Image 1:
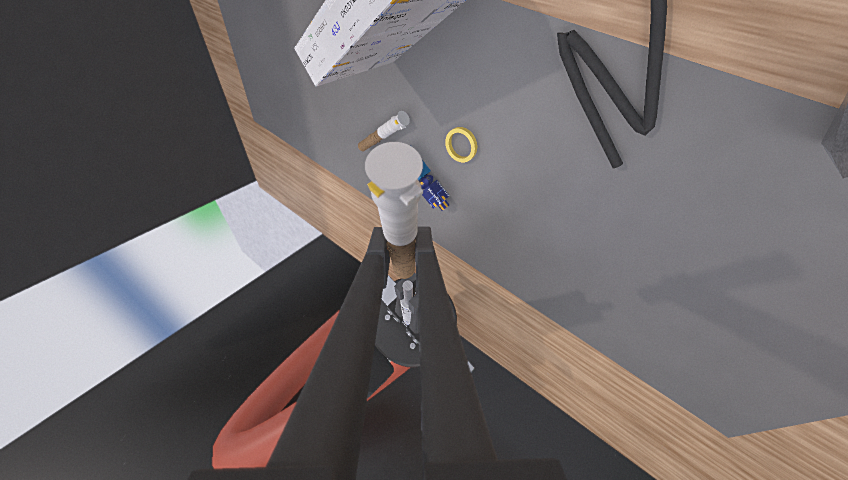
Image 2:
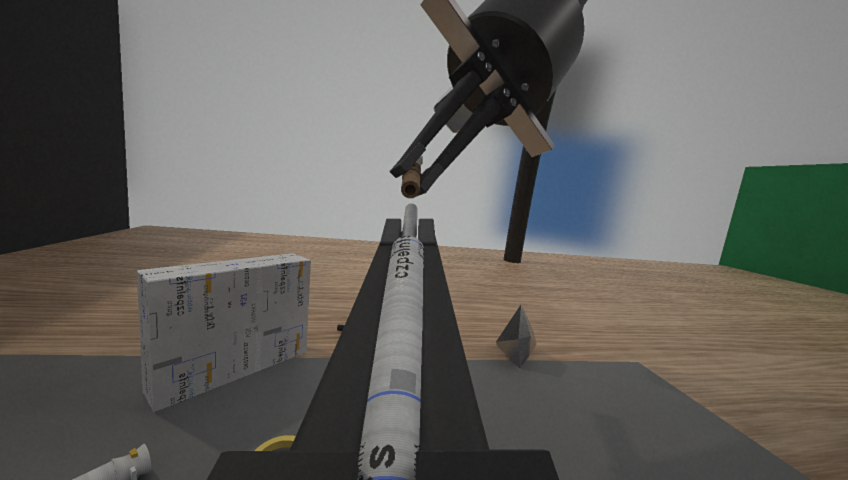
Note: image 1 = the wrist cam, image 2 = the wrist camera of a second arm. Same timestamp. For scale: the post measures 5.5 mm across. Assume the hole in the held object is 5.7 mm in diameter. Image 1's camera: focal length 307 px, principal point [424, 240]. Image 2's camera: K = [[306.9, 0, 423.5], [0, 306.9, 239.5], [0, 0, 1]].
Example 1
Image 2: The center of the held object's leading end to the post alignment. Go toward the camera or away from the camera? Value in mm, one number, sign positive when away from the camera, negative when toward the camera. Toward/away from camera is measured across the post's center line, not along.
0.2

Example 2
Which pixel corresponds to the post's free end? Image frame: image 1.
[407, 285]

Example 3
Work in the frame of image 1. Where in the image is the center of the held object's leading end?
[404, 268]

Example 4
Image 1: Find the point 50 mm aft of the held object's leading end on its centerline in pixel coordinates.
[399, 217]

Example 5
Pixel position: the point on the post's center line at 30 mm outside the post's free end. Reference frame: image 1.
[406, 267]

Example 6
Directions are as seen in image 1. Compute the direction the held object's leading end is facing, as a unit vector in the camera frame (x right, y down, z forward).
[-0.03, 0.40, 0.92]

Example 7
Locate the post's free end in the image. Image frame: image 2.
[411, 209]

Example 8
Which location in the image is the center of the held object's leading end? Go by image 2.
[410, 189]

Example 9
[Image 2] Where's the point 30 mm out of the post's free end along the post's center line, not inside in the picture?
[413, 188]

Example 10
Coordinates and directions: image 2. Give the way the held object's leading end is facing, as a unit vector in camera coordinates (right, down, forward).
[0.01, 0.46, -0.89]

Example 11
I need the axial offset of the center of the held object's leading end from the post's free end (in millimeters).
27.0 mm

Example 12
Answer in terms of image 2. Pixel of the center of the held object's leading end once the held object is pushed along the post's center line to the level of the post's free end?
[408, 208]

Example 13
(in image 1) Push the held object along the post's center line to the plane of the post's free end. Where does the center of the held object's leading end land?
[405, 284]

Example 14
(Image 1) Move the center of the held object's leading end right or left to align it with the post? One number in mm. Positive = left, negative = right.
-1.1
